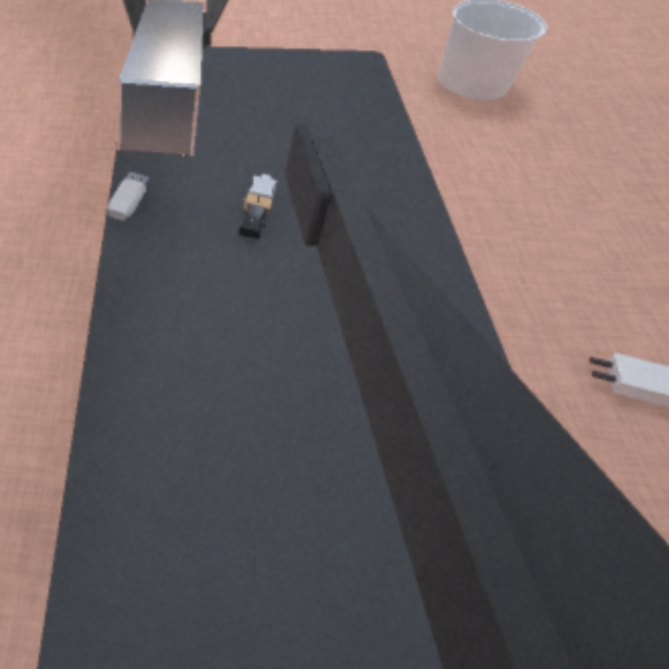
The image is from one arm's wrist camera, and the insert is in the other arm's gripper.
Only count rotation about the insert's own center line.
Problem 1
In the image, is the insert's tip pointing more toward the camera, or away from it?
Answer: Toward
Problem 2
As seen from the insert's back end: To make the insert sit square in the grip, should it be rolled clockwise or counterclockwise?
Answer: Clockwise
